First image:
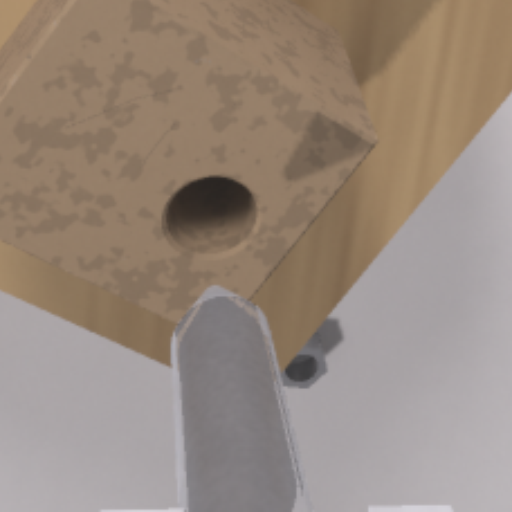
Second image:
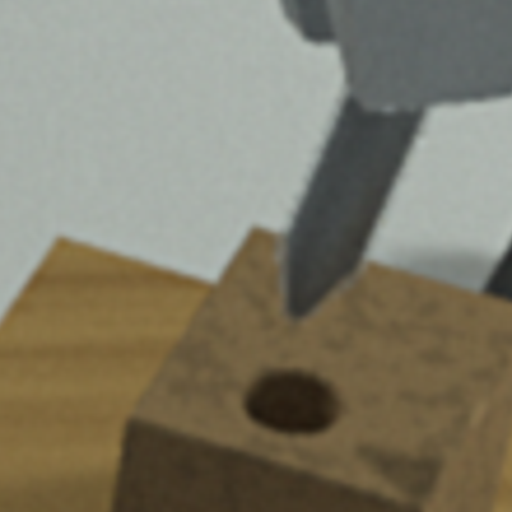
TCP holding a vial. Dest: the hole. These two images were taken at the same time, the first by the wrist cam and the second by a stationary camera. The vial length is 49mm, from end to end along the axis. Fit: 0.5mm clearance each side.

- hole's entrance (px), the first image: (212, 218)
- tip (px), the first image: (214, 295)
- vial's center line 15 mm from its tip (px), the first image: (227, 388)
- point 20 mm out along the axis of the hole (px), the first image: (215, 351)
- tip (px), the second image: (293, 317)
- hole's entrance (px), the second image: (291, 400)
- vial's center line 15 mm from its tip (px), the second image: (343, 201)
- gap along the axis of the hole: 10.8 mm
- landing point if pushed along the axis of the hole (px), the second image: (277, 402)
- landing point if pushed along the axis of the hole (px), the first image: (212, 230)
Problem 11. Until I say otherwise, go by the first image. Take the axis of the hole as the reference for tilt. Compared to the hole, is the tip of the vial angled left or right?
Left.
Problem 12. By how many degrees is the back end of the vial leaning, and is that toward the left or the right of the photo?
4°, toward the right.
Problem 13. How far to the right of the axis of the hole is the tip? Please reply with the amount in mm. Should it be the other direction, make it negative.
0.0
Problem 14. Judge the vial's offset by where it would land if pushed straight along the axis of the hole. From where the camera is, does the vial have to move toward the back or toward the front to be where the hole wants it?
front
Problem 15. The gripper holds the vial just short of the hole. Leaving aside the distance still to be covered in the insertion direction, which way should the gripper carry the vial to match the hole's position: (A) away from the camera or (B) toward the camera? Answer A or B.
B
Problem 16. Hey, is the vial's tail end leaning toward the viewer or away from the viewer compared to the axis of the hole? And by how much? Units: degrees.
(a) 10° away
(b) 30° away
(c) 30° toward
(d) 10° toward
d
